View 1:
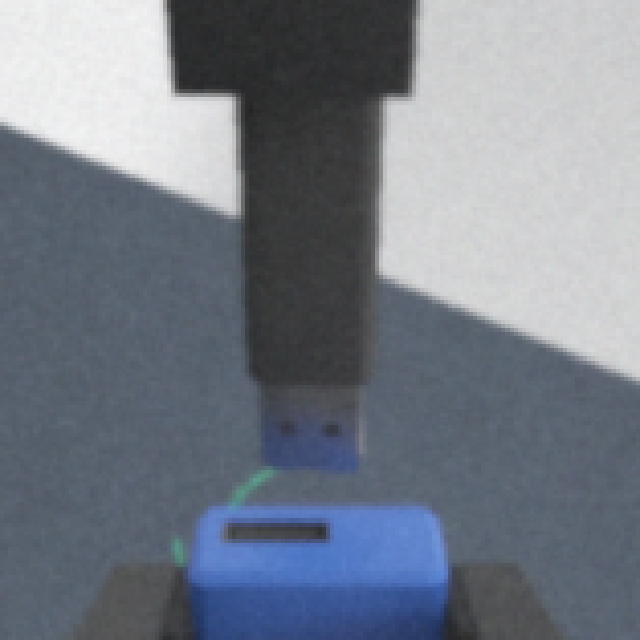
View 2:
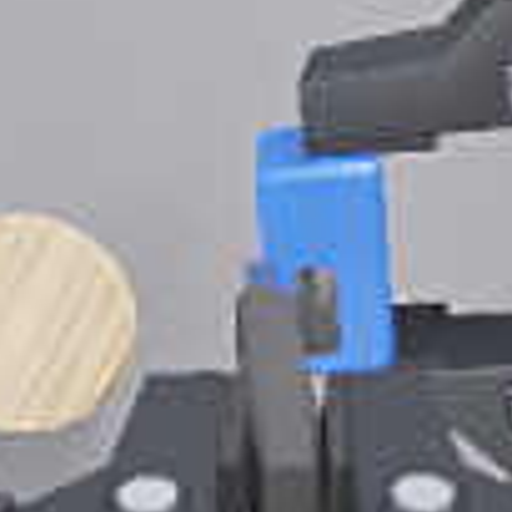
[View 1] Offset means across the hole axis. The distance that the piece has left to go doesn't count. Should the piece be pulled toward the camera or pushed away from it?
pulled
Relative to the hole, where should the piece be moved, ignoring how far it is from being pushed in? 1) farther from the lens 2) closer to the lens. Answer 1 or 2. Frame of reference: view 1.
2
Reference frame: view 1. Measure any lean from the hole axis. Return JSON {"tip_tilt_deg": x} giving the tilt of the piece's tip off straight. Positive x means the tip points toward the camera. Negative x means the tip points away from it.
{"tip_tilt_deg": -4}
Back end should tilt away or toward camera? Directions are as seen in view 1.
away
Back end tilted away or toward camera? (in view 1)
toward
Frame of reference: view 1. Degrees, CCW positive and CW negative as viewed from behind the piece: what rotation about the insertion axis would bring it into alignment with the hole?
5°
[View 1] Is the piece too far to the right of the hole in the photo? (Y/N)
Y
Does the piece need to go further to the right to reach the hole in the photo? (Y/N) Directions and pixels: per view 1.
N
